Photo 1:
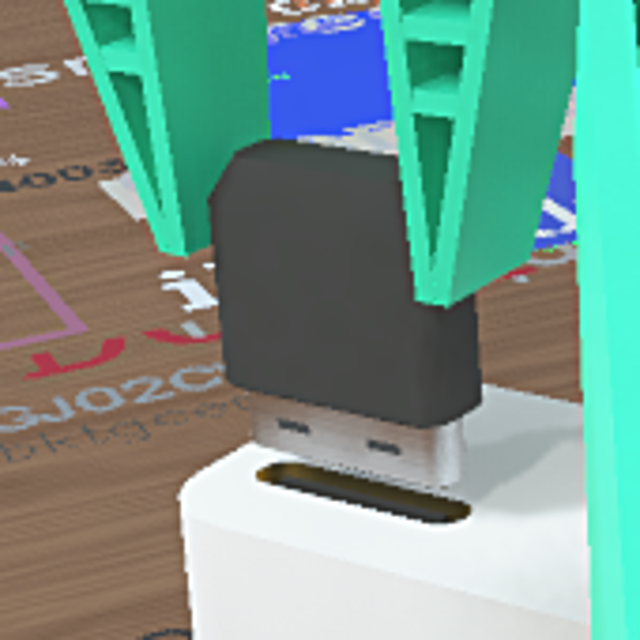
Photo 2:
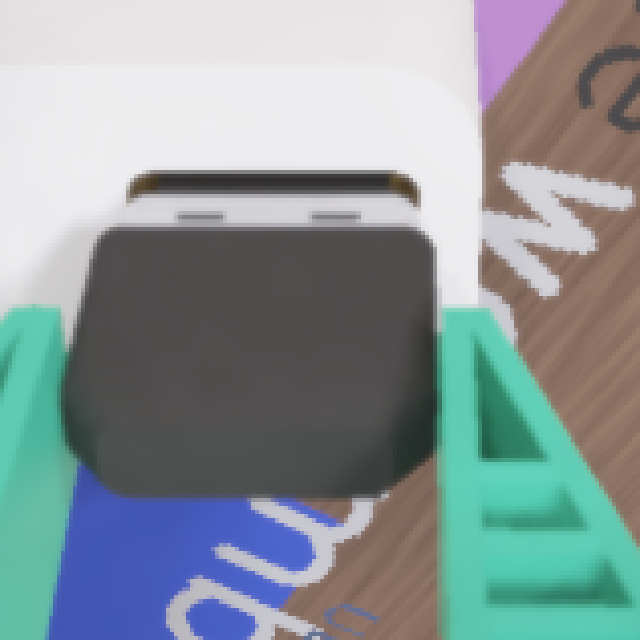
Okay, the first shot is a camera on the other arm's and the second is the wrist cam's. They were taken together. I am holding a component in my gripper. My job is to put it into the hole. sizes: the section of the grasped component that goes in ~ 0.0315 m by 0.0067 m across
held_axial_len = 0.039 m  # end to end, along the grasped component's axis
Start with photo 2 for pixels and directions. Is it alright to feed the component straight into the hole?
Yes. It's lined up and straight, so slide it straight in.
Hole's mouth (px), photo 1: x=361, y=492
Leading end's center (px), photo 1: x=356, y=457
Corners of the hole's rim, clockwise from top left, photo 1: x=244, y=478, x=280, y=457, x=482, y=506, x=448, y=529
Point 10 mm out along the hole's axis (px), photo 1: x=355, y=417
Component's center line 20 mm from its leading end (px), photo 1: x=344, y=306
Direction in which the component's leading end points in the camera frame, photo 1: [0.07, 0.96, 0.28]
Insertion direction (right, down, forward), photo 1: [0.07, 0.96, 0.28]
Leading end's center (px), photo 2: x=271, y=221
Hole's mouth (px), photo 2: x=273, y=199
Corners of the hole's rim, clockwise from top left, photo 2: x=123, y=170, x=420, y=170, x=420, y=227, x=130, y=227
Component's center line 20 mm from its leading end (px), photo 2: x=258, y=335
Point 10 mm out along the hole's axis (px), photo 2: x=267, y=251
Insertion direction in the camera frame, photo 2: [0.03, -0.64, 0.77]
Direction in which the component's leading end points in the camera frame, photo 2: [0.03, -0.64, 0.77]
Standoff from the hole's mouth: 4.8 mm
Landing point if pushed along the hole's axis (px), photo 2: x=274, y=197
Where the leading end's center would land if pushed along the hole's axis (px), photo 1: x=359, y=492
